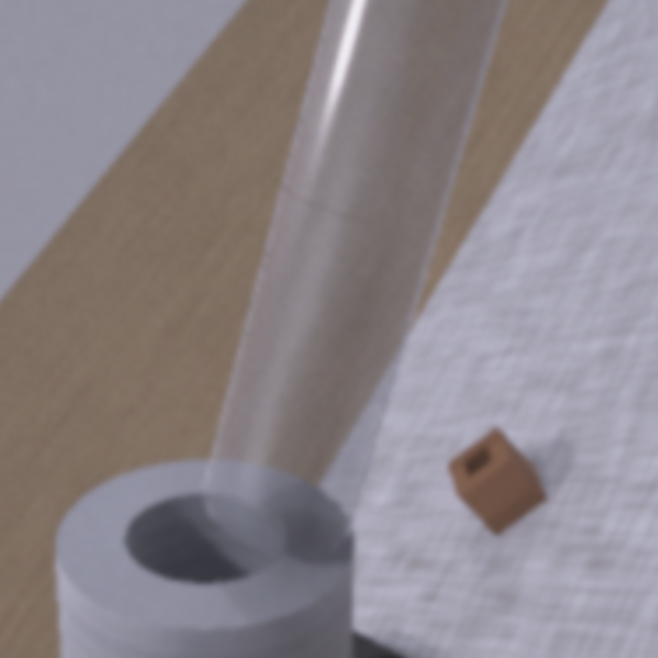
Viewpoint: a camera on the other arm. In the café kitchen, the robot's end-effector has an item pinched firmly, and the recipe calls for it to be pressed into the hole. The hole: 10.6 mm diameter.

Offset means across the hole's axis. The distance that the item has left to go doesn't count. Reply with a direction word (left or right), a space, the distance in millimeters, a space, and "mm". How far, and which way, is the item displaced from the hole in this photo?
right 4.5 mm
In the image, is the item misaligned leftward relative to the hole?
No
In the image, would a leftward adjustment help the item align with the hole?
Yes
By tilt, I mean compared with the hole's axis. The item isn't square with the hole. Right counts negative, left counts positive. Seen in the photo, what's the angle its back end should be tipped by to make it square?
14°
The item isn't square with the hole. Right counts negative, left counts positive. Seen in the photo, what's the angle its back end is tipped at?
-14°
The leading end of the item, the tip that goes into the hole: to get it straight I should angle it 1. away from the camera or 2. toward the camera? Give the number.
1
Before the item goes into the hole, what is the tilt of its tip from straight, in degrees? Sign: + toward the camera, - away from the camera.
+6°
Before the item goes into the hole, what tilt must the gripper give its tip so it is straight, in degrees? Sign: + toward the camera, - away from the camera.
-6°
